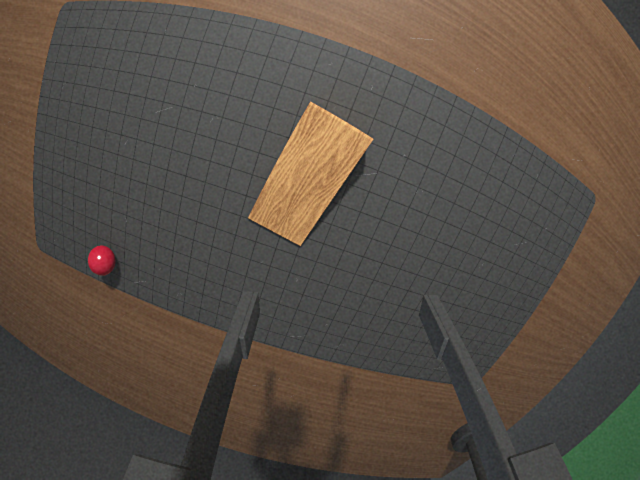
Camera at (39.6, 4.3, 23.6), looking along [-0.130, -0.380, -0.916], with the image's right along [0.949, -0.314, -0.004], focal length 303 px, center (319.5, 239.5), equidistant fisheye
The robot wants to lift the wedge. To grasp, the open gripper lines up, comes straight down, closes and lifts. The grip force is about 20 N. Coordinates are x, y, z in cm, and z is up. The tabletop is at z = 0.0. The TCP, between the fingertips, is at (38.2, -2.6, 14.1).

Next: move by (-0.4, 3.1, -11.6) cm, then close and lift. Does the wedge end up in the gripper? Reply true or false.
false

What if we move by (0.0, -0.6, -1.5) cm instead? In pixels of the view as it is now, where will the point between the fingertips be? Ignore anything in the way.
(343, 295)

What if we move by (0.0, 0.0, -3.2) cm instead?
(337, 266)

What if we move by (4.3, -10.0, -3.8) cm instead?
(439, 364)

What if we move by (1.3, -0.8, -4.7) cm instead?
(364, 257)

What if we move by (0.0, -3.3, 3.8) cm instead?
(371, 431)

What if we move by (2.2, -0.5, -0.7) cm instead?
(394, 289)

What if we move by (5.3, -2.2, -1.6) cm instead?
(459, 287)

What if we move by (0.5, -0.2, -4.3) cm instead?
(346, 256)
